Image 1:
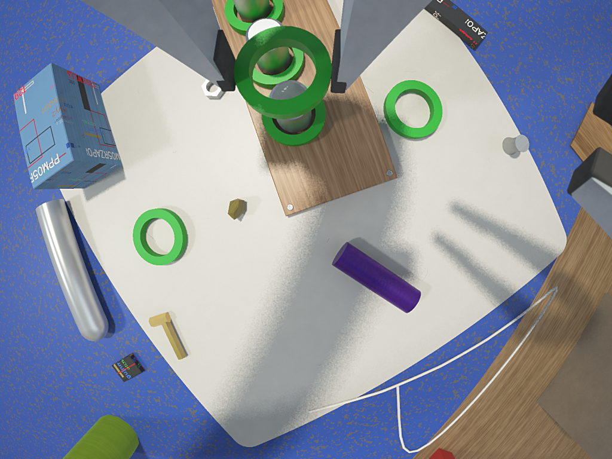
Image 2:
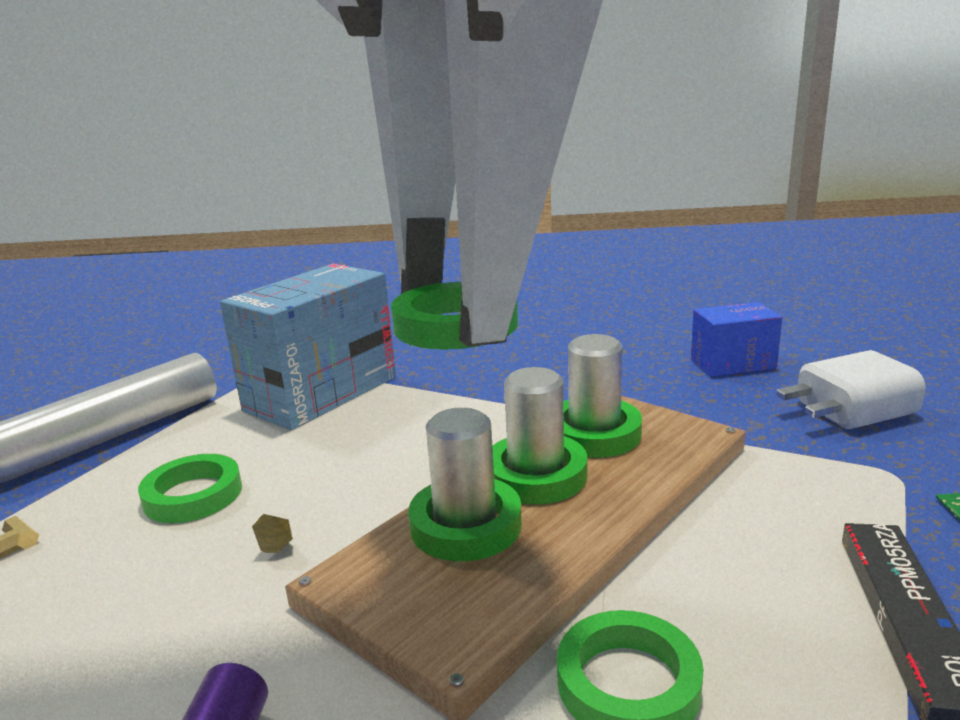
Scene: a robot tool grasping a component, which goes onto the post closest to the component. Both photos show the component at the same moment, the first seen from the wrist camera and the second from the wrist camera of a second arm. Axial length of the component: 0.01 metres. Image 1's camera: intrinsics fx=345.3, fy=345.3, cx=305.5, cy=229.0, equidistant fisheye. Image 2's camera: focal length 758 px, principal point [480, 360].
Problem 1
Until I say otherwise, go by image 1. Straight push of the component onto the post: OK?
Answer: Yes. It's lined up and straight, so slide it straight on.
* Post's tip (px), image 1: [289, 98]
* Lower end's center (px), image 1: [284, 75]
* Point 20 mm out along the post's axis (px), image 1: [287, 89]
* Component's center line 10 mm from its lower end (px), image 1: [282, 68]
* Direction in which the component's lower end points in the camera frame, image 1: [0.03, -0.11, 0.99]
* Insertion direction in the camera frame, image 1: [0.02, -0.11, 0.99]
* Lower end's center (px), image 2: [456, 326]
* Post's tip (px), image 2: [458, 419]
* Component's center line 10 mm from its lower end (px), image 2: [454, 300]
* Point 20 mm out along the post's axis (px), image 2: [454, 372]
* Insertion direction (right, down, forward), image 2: [0.06, 0.92, 0.39]
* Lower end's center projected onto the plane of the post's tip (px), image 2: [462, 418]
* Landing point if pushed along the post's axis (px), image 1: [289, 95]
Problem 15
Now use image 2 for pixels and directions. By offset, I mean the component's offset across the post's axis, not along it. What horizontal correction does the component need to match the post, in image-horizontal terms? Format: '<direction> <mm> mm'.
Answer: left 1.8 mm
